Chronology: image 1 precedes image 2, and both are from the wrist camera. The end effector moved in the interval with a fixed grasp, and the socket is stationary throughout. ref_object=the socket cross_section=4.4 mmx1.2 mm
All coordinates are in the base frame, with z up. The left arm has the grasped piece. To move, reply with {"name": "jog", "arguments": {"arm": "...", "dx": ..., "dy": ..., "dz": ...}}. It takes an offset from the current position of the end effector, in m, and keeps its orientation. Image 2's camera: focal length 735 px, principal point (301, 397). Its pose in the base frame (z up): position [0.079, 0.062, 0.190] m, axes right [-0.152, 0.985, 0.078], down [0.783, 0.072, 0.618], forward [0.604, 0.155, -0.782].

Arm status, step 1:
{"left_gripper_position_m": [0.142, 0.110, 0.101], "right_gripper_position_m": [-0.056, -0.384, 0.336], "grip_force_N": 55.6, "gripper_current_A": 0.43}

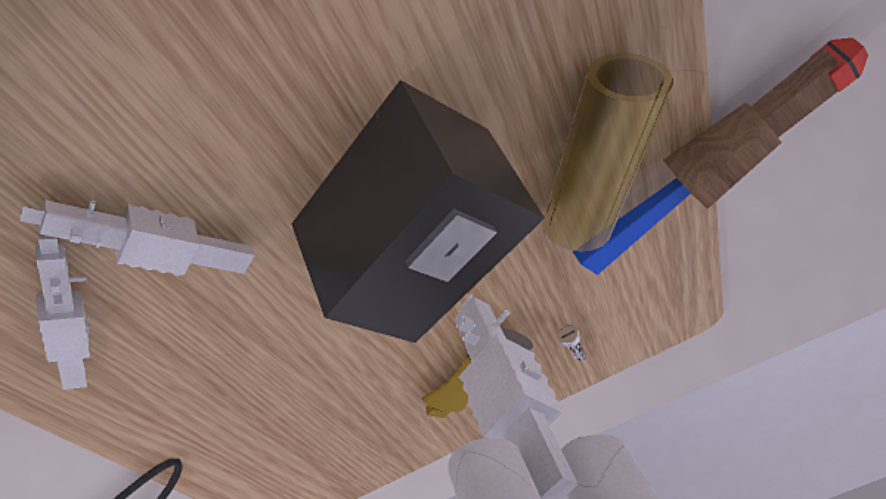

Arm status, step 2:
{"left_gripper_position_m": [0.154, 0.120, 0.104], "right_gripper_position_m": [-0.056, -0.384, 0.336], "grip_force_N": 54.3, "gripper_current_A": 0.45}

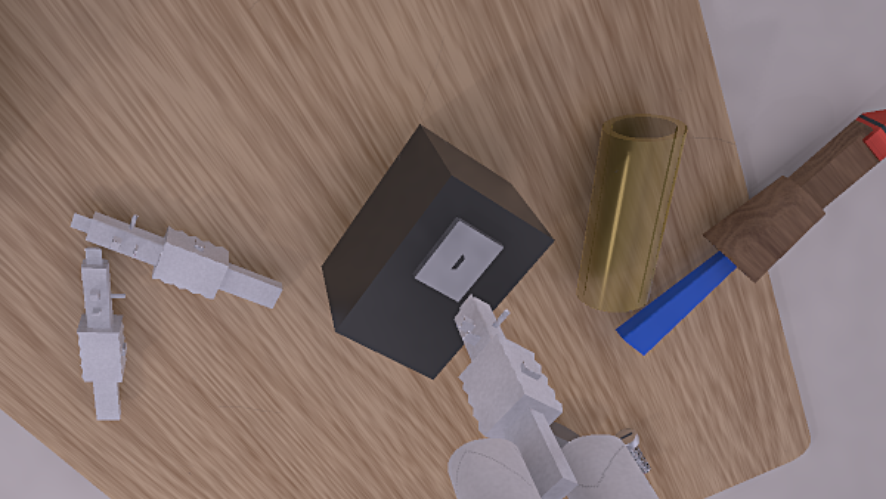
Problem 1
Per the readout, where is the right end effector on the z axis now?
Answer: 0.336
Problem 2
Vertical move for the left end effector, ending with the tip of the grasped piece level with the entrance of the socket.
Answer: {"name": "jog", "arguments": {"arm": "left", "dx": 0.000, "dy": 0.000, "dz": -0.013}}
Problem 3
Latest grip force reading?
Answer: 54.3 N
